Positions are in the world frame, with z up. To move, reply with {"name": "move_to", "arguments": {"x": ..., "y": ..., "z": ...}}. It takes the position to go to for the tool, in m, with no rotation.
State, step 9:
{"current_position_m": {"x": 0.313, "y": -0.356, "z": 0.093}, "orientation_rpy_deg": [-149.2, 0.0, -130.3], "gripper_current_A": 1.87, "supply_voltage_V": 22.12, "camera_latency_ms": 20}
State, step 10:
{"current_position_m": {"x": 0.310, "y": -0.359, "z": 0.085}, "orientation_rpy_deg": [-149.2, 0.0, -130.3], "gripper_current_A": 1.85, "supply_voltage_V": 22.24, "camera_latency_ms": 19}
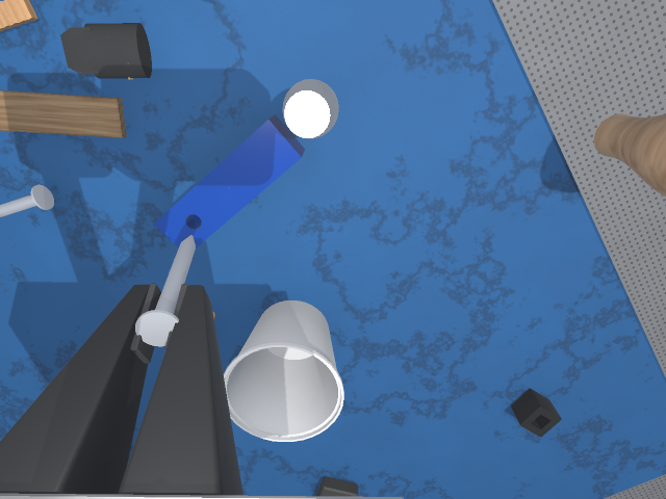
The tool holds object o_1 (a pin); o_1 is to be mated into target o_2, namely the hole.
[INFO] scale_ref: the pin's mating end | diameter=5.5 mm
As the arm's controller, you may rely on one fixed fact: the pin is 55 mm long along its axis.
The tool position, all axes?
{"x": 0.310, "y": -0.359, "z": 0.085}

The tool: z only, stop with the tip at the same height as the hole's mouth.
{"name": "move_to", "arguments": {"x": 0.310, "y": -0.359, "z": 0.057}}

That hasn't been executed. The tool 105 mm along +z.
{"name": "move_to", "arguments": {"x": 0.310, "y": -0.359, "z": 0.190}}

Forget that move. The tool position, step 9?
{"x": 0.313, "y": -0.356, "z": 0.093}
